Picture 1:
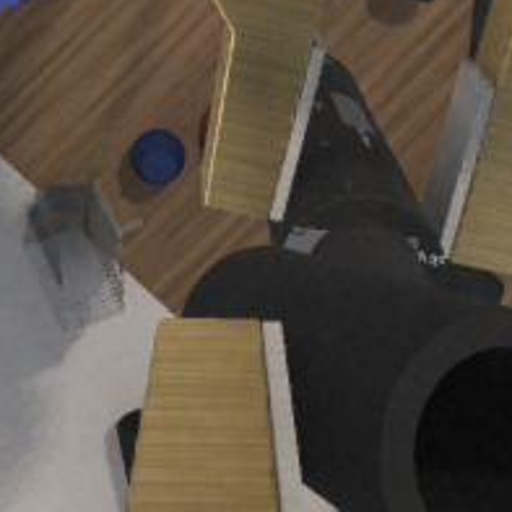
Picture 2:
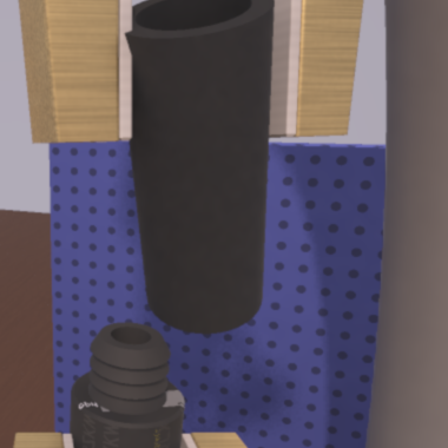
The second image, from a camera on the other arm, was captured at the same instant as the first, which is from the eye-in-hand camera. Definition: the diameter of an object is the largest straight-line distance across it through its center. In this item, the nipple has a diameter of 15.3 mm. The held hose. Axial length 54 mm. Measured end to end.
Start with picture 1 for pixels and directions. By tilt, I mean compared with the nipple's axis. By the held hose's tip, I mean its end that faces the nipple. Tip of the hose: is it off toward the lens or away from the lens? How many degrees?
Away from the lens, 12°

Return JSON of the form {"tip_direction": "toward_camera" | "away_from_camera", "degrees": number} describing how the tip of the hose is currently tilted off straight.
{"tip_direction": "away_from_camera", "degrees": 12}

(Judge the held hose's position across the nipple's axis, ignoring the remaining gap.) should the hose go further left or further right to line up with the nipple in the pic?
further right

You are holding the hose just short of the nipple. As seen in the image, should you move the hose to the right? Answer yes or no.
Yes

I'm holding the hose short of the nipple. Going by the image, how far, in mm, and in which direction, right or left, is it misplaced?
14 mm, left

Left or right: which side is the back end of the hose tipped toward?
Right

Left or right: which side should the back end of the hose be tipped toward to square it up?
Left

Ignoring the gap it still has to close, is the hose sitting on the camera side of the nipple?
Yes

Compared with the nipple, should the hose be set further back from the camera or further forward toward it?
Further back

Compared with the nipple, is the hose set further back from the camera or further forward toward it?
Further forward
